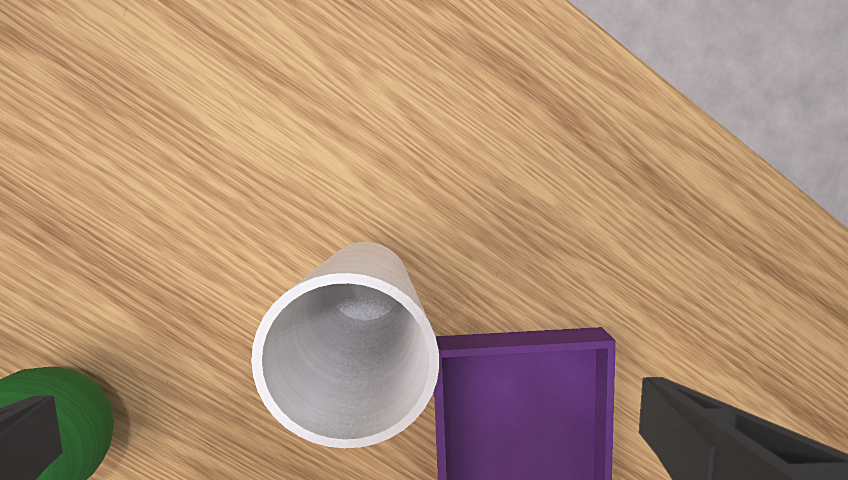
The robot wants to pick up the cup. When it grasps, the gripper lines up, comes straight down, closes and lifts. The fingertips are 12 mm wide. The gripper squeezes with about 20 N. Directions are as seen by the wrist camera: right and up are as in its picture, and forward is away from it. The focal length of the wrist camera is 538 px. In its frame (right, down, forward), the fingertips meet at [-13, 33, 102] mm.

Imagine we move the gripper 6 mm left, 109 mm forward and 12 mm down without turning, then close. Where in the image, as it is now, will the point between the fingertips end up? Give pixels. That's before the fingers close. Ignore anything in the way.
[375, 354]

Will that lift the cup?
Yes.
